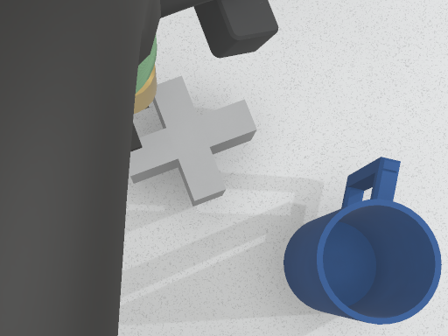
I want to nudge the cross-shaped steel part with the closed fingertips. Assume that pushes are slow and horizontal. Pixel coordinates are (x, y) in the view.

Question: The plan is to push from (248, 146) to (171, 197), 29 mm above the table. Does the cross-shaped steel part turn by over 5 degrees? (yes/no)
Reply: yes
